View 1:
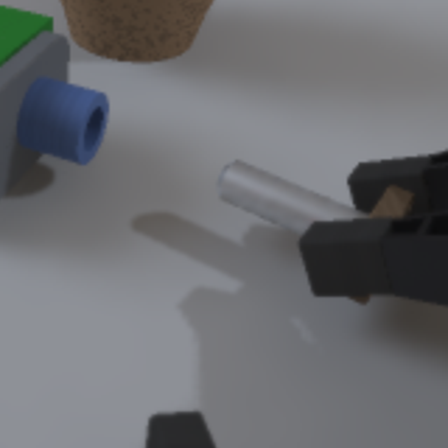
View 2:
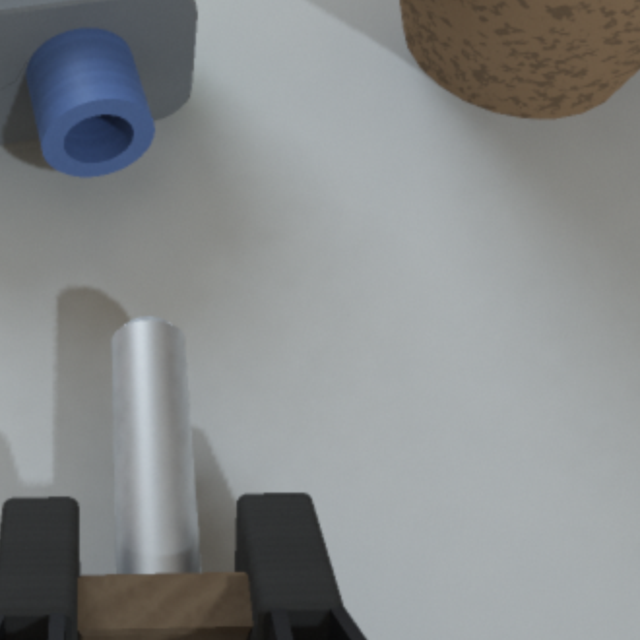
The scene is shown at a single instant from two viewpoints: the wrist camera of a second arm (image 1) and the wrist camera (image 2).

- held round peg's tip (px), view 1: (223, 177)
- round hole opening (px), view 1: (93, 129)
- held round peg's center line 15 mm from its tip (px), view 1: (281, 202)
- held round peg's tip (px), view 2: (147, 329)
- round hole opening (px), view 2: (98, 139)
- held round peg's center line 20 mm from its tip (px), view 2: (154, 468)
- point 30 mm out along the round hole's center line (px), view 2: (141, 299)
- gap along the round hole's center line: 33 mm
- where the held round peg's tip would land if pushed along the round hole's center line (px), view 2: (100, 150)
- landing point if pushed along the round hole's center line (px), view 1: (93, 138)
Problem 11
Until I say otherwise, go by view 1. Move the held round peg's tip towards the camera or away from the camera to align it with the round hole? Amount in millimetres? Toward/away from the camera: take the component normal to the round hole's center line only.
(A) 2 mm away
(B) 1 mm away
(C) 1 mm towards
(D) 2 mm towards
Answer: D
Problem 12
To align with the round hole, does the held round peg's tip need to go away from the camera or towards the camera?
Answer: towards
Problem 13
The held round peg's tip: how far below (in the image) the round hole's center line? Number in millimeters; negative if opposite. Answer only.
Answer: 2
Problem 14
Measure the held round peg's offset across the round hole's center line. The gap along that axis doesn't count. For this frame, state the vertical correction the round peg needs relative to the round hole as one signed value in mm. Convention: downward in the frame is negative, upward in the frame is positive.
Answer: +2 mm
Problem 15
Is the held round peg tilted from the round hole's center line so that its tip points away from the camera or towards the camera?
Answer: away
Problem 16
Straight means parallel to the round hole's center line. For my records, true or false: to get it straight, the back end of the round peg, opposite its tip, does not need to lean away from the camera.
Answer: False
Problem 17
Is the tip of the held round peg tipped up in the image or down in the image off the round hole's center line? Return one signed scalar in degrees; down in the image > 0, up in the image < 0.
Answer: -6
